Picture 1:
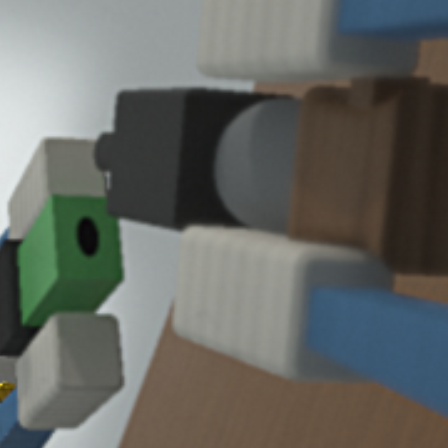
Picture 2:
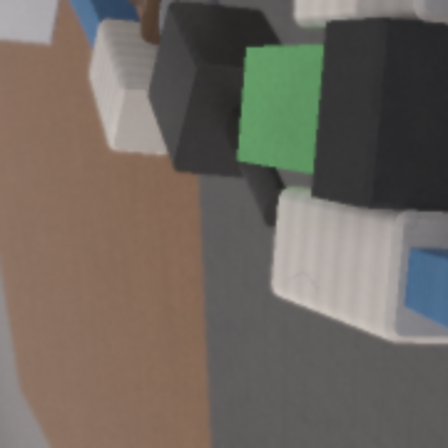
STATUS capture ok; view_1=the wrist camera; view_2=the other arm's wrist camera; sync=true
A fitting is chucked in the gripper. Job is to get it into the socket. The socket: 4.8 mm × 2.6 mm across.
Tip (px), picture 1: [102, 151]
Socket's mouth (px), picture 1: [87, 236]
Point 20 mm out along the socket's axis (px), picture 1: [147, 154]
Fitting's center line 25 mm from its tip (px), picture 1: [211, 161]
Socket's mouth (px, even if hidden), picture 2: [281, 106]
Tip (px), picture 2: [276, 208]
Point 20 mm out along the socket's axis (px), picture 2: [192, 100]
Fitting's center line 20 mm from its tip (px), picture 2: [225, 98]
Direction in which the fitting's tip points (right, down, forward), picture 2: [0.09, 0.53, -0.84]
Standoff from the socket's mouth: 0.26 cm
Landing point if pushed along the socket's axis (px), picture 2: [289, 211]
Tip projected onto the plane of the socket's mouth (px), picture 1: [95, 162]

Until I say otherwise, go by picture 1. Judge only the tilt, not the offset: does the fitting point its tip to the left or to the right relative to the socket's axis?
Left

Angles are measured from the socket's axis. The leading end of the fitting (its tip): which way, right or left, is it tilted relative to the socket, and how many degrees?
Left, 6°

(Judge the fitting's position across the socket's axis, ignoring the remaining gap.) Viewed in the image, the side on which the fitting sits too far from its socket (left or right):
Right

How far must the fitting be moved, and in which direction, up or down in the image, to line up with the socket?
8.9 mm down

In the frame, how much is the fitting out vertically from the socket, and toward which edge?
8.9 mm, toward the top edge

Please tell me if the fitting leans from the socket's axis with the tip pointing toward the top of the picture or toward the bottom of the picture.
Up

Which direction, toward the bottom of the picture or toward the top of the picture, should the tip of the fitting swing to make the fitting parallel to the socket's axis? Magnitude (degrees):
27° down

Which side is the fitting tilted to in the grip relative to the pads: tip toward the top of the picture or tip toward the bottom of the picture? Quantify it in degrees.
0°
